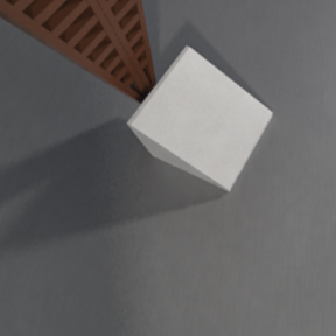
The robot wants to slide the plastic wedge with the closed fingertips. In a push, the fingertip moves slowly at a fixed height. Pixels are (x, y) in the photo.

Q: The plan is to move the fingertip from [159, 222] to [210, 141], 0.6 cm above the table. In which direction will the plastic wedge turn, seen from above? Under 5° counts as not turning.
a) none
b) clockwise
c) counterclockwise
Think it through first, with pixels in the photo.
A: In the photo, it goes mostly up.
The center of mass is at [198, 119]. Projected to the push's height, it's at [201, 124].
The push's line passes right of the center of mass.
Pushing up, right of the center of mass, turns it counterclockwise.
Answer: c
